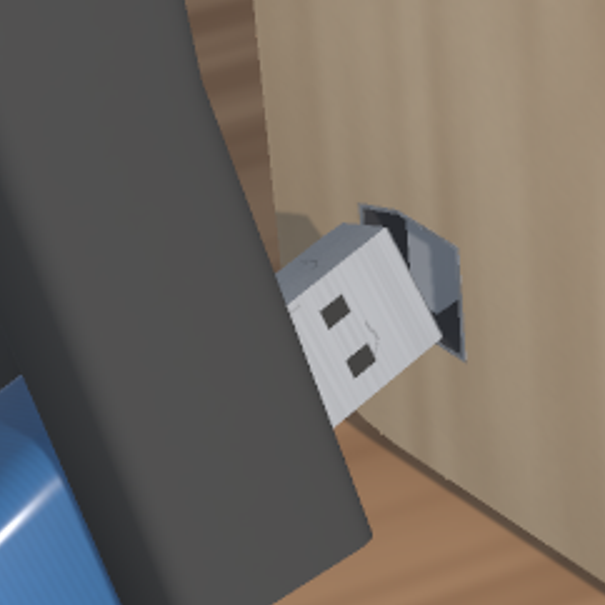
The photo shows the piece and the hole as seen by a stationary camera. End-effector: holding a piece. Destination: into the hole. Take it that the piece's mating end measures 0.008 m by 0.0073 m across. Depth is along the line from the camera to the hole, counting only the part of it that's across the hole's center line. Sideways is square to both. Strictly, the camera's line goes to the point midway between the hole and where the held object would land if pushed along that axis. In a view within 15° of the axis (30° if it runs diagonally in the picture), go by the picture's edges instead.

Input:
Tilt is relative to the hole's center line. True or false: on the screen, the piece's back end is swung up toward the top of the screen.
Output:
False
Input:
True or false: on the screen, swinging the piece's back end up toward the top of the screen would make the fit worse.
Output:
False
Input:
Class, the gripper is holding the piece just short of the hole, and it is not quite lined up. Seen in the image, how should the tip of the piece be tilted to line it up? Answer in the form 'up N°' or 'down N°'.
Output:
down 4°
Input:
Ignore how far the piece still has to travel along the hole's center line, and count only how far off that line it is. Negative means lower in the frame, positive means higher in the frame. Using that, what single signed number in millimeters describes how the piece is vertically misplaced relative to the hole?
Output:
+1.0 mm
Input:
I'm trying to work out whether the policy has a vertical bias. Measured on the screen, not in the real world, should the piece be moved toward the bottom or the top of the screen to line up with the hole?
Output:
Bottom
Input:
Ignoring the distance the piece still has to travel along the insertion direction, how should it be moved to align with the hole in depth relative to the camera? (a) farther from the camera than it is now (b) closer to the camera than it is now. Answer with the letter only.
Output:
a
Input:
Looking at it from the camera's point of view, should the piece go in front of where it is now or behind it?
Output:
behind
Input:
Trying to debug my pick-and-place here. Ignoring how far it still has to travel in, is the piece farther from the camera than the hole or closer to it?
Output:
Closer
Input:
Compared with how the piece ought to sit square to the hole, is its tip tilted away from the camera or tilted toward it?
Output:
Toward it
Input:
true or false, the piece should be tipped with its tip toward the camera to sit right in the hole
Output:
false
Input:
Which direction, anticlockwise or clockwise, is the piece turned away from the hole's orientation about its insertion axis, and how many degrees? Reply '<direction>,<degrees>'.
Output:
anticlockwise,27
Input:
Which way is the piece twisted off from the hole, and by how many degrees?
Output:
Counterclockwise, 27°
